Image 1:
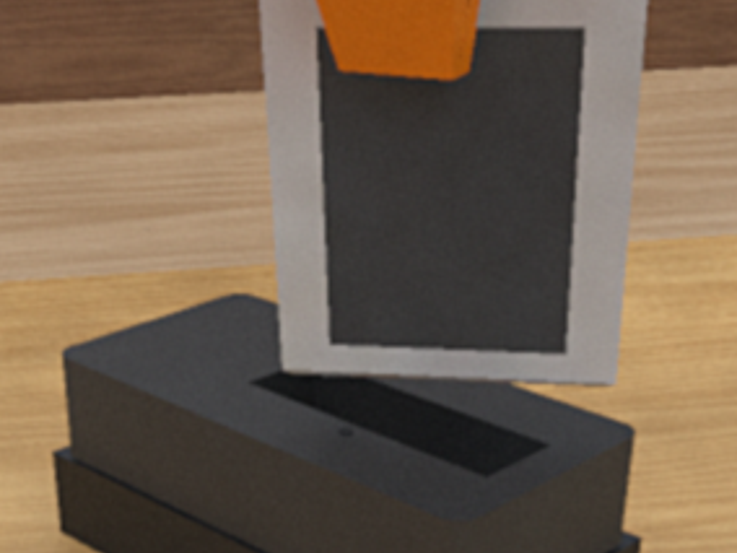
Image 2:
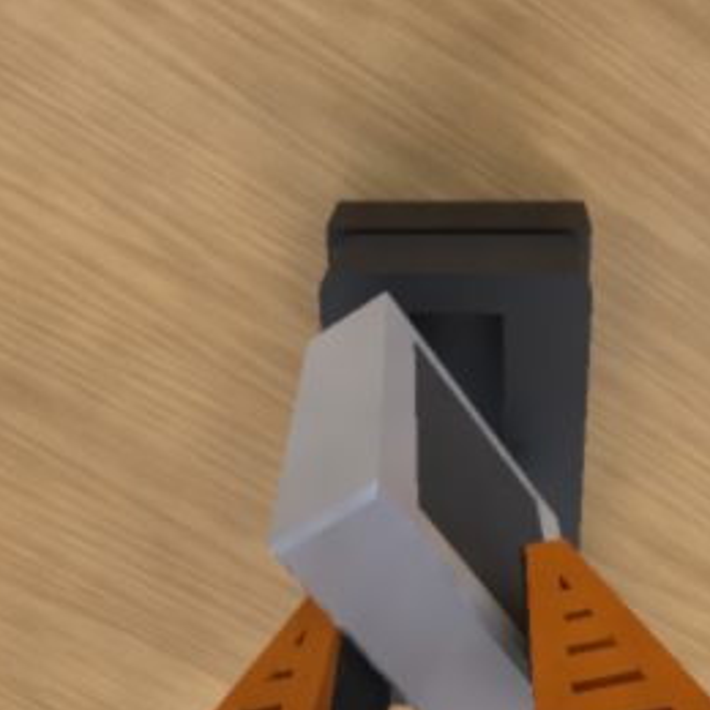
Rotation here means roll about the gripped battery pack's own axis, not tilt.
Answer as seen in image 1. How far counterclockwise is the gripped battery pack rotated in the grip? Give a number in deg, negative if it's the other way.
+19
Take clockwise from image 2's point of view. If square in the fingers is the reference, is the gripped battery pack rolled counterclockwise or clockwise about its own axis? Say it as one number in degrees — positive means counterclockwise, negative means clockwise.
+19
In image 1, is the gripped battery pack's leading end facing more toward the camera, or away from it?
Away
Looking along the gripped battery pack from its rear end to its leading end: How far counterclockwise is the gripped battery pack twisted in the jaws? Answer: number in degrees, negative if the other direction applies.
+19
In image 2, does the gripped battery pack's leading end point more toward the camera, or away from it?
Away
